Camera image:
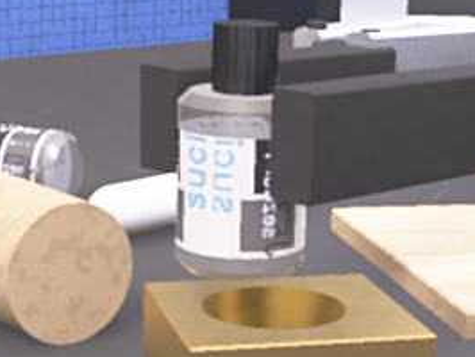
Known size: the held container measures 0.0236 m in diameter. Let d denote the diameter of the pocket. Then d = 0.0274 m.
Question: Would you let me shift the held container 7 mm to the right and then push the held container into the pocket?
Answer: Yes. It's already straight, so go ahead.
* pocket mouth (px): (273, 306)
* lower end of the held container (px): (239, 267)
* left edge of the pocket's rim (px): (200, 304)
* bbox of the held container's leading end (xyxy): [186, 253, 291, 281]
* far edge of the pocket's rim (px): (273, 286)
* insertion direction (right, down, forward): [-0.04, 0.95, 0.30]
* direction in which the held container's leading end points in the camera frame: [-0.04, 0.95, 0.30]

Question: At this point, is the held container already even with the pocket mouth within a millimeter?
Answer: no
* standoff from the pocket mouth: 8 mm
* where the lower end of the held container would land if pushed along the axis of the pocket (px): (238, 306)
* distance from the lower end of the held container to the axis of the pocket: 7 mm
